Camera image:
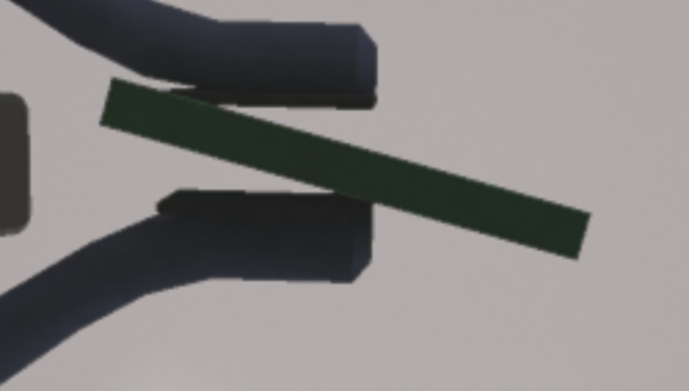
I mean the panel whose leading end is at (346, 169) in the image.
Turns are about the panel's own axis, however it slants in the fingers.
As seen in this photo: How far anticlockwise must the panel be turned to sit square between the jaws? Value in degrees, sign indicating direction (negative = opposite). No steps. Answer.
+14.4
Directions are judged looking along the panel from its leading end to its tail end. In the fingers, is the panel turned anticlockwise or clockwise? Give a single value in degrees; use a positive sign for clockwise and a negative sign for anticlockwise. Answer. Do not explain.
+14.4
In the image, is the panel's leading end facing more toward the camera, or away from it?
Toward
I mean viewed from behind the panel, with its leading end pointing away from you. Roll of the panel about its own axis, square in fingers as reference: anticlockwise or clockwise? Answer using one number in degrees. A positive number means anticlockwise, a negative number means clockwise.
+14.4
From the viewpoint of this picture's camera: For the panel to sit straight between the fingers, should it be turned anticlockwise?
Yes
